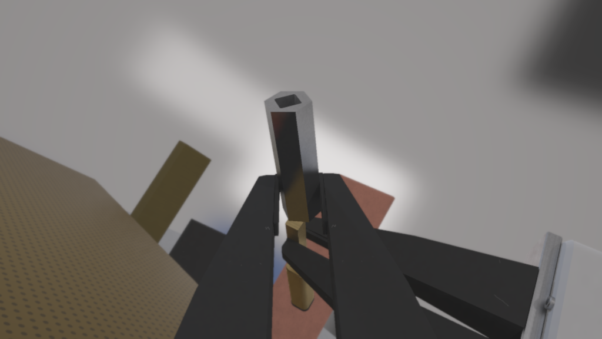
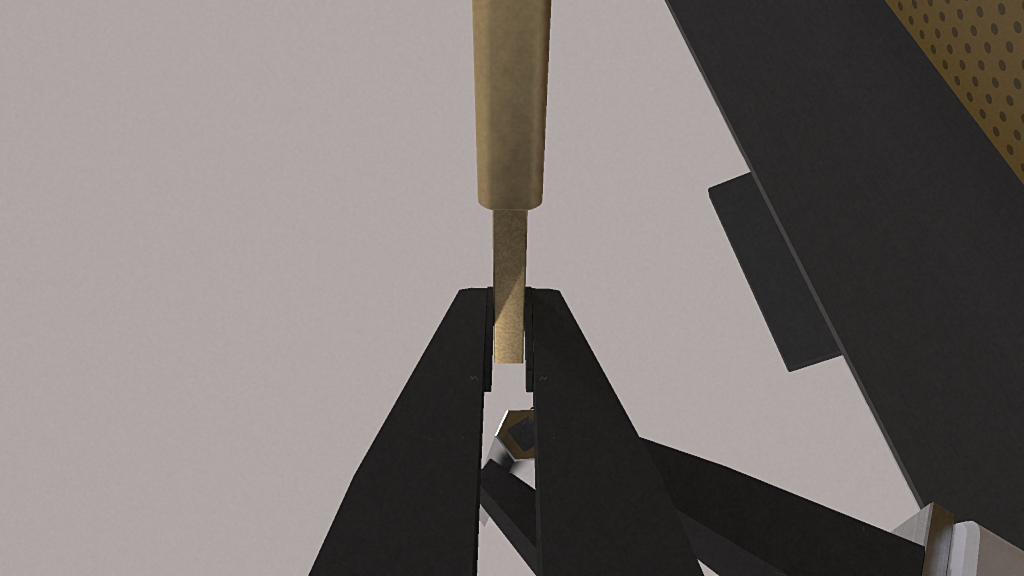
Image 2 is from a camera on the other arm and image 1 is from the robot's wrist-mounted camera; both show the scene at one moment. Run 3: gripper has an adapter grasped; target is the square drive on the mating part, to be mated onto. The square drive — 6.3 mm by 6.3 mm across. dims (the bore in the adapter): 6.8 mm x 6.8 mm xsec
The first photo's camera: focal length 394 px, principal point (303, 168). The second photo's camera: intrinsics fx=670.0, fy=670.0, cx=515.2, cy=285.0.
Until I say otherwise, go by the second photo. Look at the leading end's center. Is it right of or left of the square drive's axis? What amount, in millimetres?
4 mm right

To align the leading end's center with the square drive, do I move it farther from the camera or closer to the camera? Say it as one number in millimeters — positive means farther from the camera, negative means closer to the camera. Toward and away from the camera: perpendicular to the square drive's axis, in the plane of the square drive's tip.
7

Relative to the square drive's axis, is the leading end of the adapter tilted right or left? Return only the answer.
right

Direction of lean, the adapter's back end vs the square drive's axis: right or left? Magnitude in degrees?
10° left

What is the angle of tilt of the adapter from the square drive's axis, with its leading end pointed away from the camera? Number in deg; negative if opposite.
-10
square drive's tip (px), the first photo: (295, 221)
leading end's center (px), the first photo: (302, 209)
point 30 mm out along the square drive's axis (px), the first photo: (290, 177)
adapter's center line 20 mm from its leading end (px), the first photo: (296, 165)
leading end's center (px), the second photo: (526, 433)
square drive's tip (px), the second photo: (508, 352)
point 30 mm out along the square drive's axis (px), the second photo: (508, 436)
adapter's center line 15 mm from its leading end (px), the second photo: (514, 460)
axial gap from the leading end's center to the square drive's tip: 20 mm
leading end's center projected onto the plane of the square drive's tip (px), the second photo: (528, 376)
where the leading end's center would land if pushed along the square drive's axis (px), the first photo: (304, 236)
